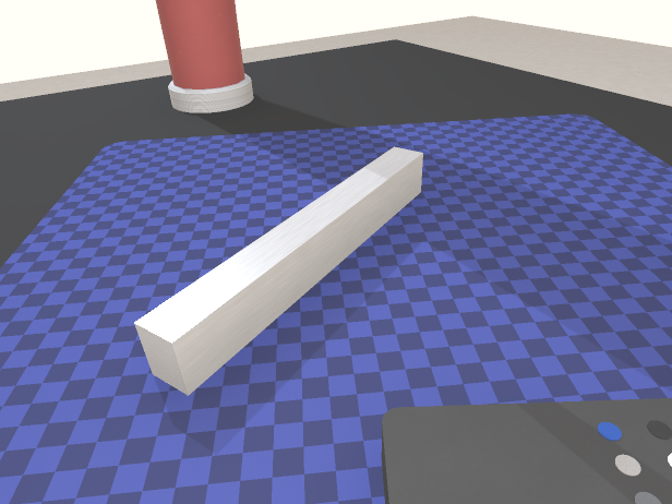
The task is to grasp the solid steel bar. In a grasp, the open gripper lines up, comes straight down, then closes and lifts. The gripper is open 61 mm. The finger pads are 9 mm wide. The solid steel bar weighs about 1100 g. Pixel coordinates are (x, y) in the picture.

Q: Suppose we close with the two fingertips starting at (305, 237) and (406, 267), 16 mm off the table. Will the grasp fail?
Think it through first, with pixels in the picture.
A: Way in: a finger hits the solid steel bar at (306, 212).
Answer: Yes
